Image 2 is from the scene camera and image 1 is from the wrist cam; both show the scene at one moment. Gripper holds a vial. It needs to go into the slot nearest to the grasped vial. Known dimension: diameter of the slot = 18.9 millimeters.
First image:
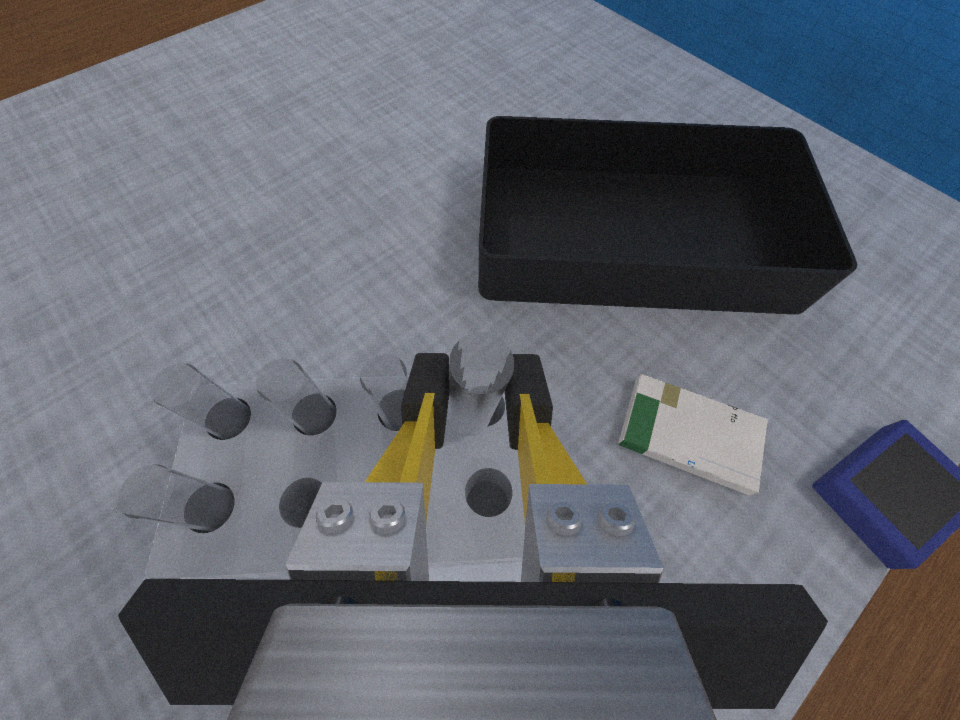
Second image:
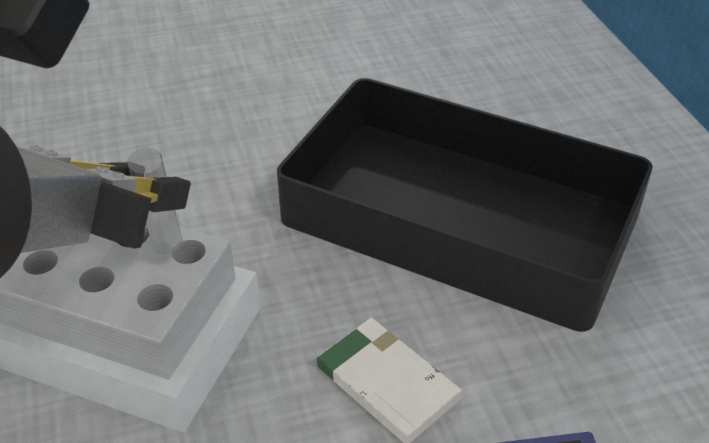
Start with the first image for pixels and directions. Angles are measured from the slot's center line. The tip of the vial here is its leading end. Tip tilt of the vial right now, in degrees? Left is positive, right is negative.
+3.6°

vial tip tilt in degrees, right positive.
-3.6

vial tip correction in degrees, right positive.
3.6

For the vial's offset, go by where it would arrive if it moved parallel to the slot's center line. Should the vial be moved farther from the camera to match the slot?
Yes

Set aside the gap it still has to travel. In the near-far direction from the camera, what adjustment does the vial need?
Move it farther from the camera.

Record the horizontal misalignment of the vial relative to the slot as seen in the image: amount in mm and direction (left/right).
5.8 mm left

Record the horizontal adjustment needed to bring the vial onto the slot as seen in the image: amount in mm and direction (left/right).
5.8 mm right

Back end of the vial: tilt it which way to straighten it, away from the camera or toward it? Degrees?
Away from the camera, 7.4°
